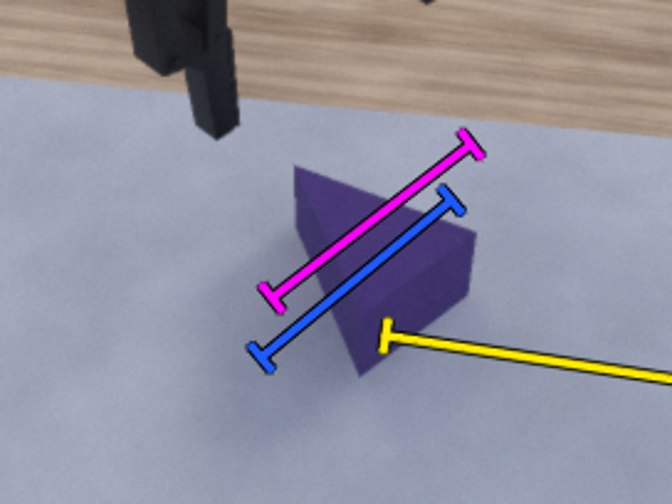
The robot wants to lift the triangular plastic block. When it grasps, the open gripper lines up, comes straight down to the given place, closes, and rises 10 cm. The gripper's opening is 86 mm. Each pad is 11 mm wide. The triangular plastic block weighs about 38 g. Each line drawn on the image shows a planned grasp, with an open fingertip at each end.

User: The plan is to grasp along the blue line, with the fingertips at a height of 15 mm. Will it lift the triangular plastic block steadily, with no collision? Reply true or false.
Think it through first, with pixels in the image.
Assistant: Open fingertips: (261, 357) and (451, 200)
Way in: clear.
The fingers overlap it by 15 mm from their tips.
Width at the pads: 34 mm
Once gripped, the pads press on it about 20° from head-on.
Weight: about 38 g
Center of mass: (374, 266), 1 mm horizontally from the middle of where it's gripped
The pads can hold that.
Answer: true
